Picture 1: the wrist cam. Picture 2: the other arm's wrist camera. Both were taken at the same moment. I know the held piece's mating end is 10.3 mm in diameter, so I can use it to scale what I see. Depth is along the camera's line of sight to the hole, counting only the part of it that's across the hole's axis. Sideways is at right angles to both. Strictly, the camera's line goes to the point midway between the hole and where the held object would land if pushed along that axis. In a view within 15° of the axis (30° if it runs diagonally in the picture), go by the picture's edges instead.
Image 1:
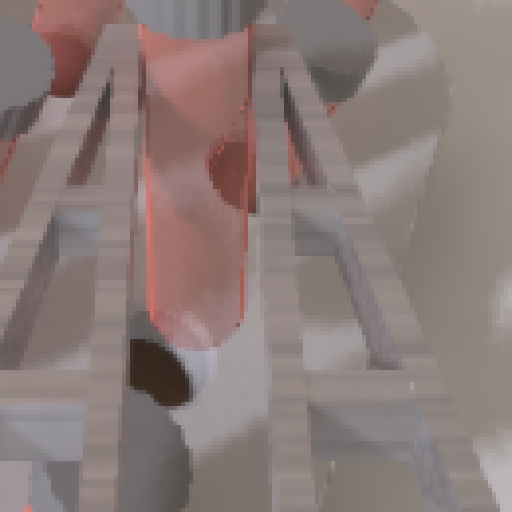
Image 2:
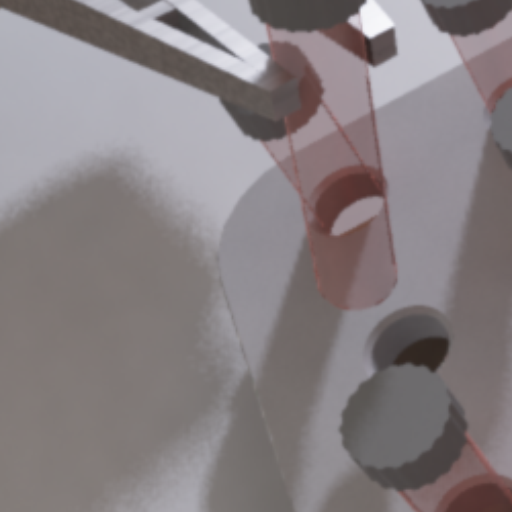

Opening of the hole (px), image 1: [162, 353]
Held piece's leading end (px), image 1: [196, 309]
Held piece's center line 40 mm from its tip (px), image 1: [196, 22]
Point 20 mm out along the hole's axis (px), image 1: [219, 249]
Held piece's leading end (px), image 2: [358, 284]
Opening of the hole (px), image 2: [407, 346]
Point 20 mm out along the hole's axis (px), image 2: [347, 263]
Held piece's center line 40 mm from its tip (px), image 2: [314, 25]
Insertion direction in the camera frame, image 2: [0.30, 0.53, 0.79]
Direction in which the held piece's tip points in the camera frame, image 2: [0.02, 0.69, 0.72]
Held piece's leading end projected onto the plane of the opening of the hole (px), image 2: [396, 336]
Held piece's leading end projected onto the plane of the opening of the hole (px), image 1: [160, 375]
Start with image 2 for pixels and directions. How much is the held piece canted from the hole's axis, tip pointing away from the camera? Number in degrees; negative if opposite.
0
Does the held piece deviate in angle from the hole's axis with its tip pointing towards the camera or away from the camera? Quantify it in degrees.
0°
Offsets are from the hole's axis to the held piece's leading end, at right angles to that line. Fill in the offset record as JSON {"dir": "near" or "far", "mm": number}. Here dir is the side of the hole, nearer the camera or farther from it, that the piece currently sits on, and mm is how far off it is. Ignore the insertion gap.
{"dir": "far", "mm": 2.6}
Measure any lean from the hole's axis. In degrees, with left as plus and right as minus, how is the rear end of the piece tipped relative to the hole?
-19°
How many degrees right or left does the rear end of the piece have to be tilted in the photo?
19° left.
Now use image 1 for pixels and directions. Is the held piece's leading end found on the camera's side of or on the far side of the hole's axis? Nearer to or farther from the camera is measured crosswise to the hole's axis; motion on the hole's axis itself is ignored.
Camera's side
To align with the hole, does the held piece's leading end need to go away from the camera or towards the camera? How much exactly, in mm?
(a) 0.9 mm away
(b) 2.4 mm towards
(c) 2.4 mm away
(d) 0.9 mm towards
c
